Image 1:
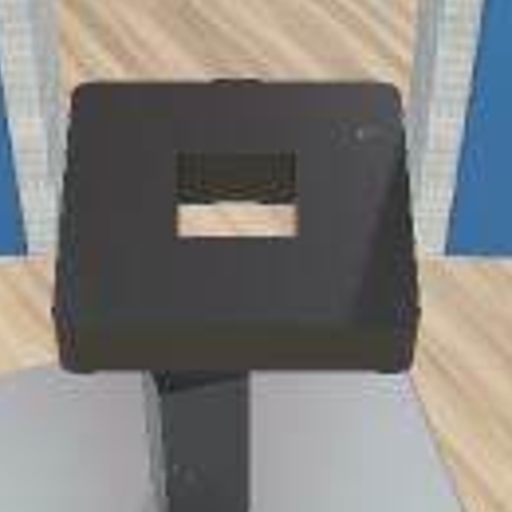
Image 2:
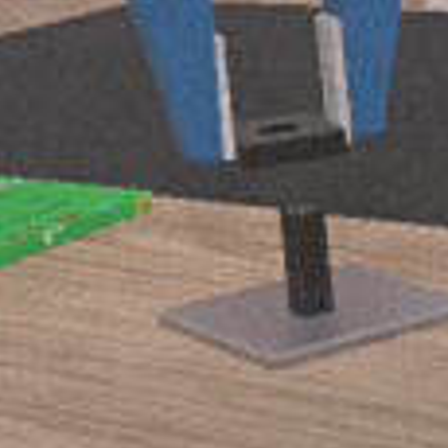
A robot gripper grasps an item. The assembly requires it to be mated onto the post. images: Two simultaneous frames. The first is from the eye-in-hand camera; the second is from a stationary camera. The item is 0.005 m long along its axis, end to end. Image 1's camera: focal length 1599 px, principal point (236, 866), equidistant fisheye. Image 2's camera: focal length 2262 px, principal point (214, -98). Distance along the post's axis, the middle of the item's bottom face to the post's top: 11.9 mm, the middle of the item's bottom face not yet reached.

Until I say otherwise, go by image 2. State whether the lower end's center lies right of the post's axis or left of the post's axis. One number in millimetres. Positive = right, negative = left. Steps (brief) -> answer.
Lower end at (280, 152), post at (301, 209)
Gap along the axis ≈ 11.9 mm
Pushed straight on, it lands at (286, 211)
Its miss has a component of 15.6 px left
Scale that way ≈ 5.05 px/mm
Offset = 15.6 / 5.05 = 3.1 mm
Answer: -3.1
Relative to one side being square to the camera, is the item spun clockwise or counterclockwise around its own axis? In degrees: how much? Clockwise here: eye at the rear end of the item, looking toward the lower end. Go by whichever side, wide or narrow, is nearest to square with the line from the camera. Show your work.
Across its lower end, its midline runs from (227, 161) to (332, 144)
Square to the camera, that would run from (226, 158) to (335, 147)
So it's rolled about 15° counterclockwise
Answer: counterclockwise, 15 degrees
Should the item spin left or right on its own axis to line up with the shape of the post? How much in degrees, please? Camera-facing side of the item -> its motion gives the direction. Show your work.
Across its lower end, its midline runs from (227, 161) to (332, 144)
Matched to the post, that would run from (233, 163) to (326, 142)
So it's rolled about 15° left
Answer: right, 15 degrees
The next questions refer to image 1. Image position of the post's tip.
(193, 351)
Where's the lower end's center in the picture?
(236, 244)
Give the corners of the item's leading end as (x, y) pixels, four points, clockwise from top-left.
(77, 132), (394, 132), (414, 376), (58, 376)
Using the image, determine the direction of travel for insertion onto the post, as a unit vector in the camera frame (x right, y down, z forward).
[0.00, 0.34, 0.94]
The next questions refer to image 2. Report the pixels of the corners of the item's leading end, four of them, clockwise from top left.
(213, 151), (316, 135), (349, 154), (242, 171)
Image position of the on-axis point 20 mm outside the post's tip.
(292, 110)
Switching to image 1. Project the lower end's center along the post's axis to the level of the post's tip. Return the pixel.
(236, 356)
